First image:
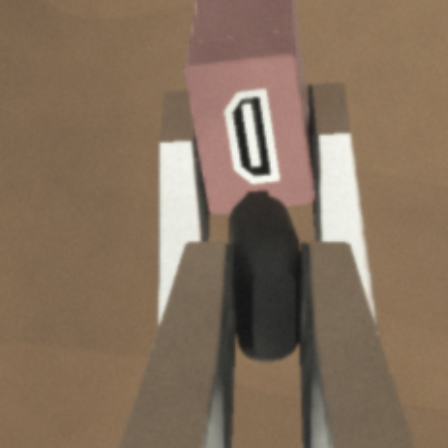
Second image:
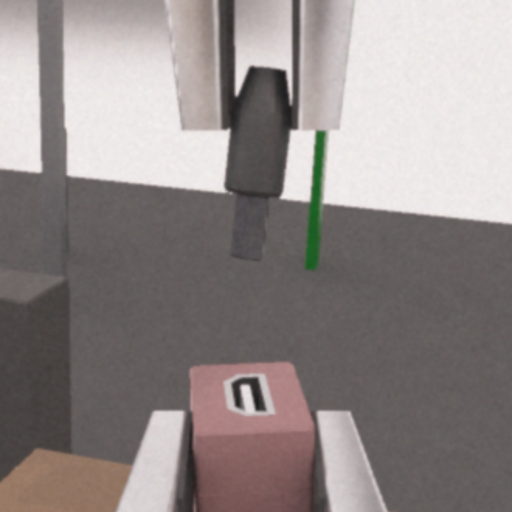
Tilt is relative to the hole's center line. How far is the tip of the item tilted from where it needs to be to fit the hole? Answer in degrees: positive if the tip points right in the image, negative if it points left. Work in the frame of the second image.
-7°

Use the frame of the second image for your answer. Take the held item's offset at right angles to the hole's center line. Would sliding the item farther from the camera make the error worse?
No

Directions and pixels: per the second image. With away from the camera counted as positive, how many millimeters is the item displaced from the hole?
-4 mm

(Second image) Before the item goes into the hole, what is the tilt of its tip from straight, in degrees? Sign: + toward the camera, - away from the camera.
+8°

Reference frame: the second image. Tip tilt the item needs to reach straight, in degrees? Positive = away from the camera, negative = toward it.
+8°
